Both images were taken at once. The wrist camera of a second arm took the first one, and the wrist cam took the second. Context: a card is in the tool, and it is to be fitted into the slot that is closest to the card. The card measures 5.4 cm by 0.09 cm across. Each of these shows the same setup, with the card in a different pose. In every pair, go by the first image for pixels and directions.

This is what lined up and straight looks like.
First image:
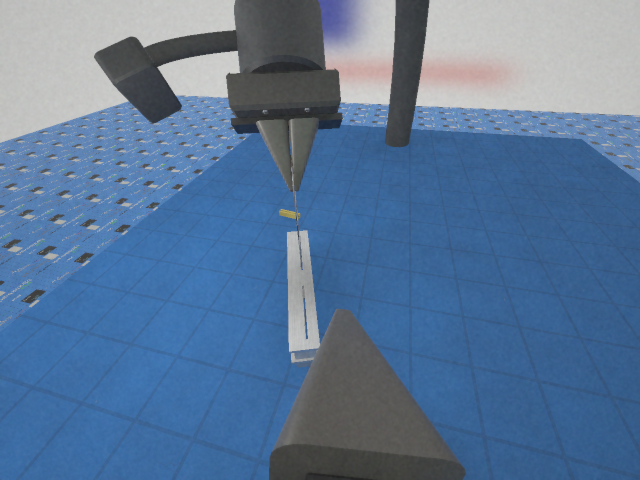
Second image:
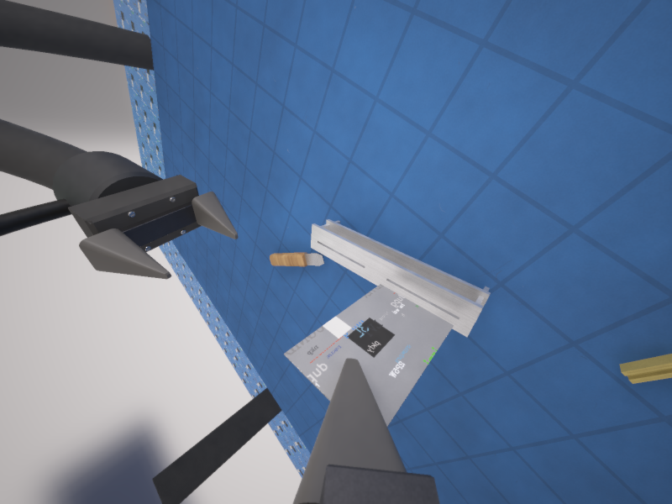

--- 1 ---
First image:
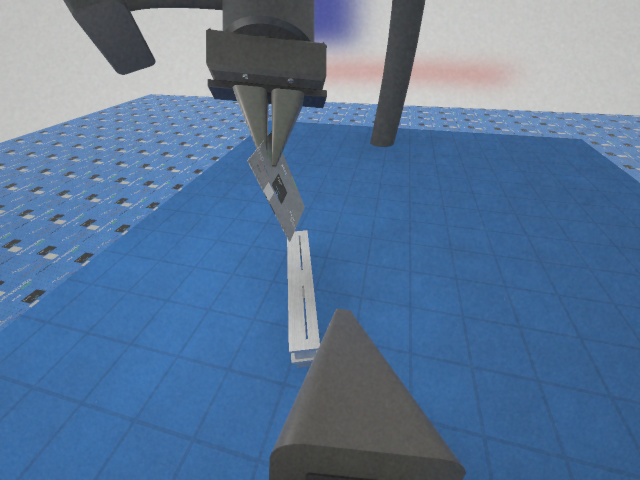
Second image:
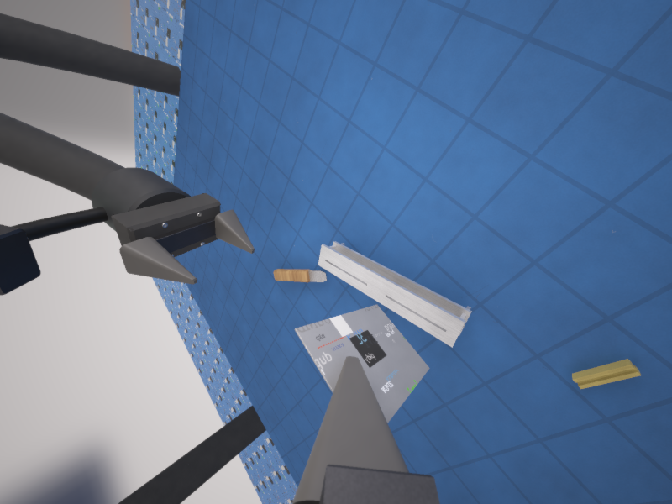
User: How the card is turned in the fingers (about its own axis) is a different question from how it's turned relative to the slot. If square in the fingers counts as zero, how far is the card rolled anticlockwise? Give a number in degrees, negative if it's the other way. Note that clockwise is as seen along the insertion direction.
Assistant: -20
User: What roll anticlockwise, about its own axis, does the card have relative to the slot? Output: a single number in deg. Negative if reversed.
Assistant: -20
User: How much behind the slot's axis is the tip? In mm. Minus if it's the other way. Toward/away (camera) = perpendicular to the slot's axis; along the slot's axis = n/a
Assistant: 6
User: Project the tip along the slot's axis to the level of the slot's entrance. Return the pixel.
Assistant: (300, 248)

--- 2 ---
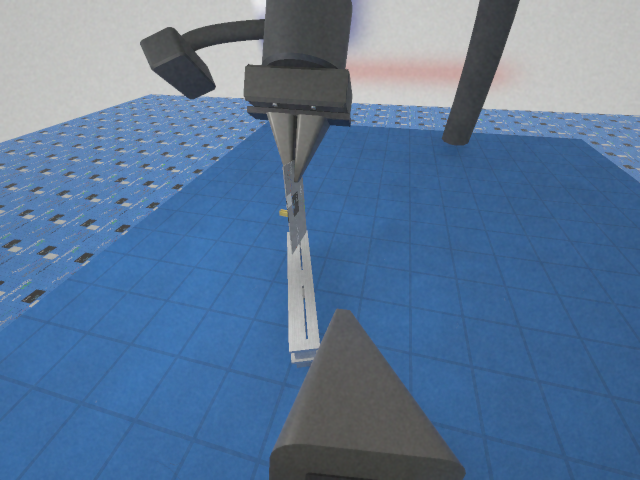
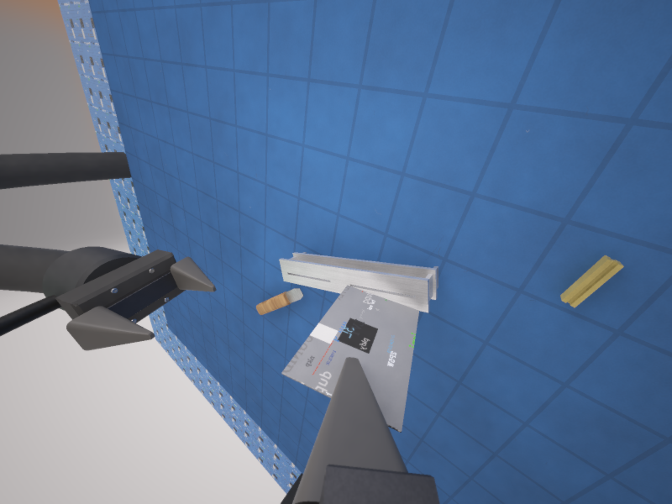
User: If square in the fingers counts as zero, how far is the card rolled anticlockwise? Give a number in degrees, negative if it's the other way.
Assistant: -1
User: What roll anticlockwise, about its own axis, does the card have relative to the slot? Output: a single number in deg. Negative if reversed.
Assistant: -18
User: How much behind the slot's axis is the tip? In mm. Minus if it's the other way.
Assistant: 6
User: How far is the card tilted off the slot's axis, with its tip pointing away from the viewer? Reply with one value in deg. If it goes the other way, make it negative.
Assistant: -14
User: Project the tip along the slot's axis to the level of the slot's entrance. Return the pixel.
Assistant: (300, 248)
